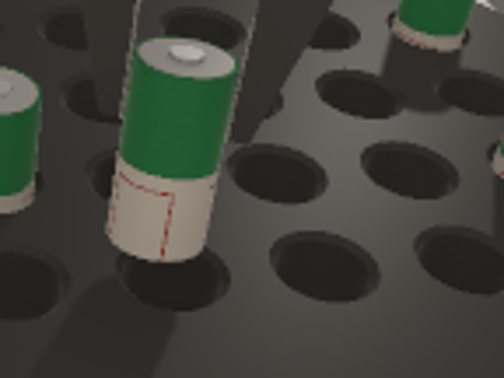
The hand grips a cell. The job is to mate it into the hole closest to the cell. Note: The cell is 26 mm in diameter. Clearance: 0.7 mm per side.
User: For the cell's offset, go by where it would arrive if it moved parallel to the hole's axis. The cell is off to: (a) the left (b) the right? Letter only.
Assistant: a

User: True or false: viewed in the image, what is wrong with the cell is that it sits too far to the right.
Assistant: False

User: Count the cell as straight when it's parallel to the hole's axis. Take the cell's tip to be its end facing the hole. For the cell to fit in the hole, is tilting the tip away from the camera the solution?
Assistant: Yes

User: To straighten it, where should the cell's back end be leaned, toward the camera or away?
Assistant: It should be leaned toward the camera.

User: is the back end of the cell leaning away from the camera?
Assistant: yes
